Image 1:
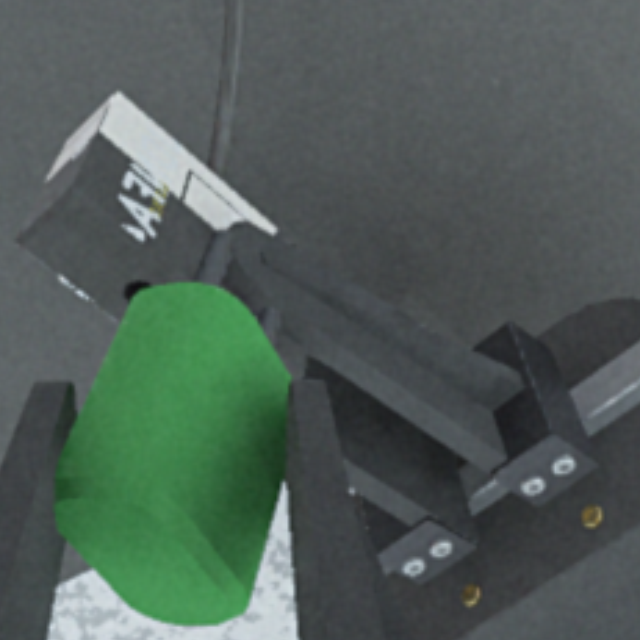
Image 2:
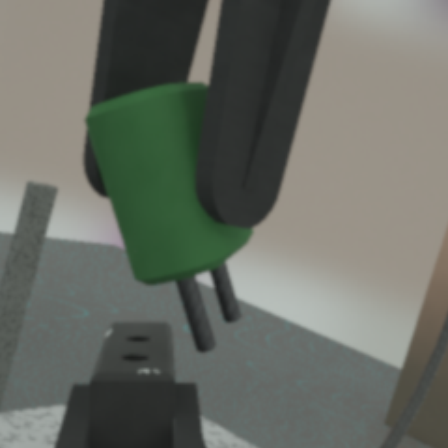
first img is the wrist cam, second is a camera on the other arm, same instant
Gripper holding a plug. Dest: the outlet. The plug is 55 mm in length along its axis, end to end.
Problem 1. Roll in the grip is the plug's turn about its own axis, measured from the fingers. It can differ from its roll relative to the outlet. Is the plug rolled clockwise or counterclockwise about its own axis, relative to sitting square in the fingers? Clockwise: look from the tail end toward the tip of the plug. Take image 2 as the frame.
counterclockwise

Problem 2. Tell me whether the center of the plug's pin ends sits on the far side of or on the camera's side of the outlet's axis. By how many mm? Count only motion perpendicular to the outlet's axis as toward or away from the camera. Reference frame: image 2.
far side, 0.6 mm

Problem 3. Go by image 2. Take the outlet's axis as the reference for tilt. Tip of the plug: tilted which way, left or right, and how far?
18° to the right

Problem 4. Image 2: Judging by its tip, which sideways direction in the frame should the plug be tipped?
Left

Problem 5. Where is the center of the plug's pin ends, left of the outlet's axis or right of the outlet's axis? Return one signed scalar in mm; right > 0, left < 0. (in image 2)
+18.4

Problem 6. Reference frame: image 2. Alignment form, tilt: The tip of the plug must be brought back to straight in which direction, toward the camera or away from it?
The tip must be brought back 3° toward the camera.

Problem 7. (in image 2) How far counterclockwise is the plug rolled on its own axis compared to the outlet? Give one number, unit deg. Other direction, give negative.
-24
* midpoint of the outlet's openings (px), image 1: (180, 328)
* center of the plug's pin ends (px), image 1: (249, 276)
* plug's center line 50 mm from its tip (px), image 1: (154, 535)
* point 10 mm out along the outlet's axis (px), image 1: (172, 362)
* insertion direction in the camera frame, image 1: [0.03, -0.47, 0.88]
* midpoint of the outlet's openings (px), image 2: (137, 347)
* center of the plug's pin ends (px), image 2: (220, 334)
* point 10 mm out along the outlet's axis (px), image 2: (138, 302)
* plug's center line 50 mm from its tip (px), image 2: (155, 116)
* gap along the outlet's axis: 3.0 mm
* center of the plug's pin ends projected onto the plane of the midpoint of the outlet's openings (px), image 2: (220, 347)
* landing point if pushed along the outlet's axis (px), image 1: (250, 266)

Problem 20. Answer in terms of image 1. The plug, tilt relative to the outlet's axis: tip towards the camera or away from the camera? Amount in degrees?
towards, 16°

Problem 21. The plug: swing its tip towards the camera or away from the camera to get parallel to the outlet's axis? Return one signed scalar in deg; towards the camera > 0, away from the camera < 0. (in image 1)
-16
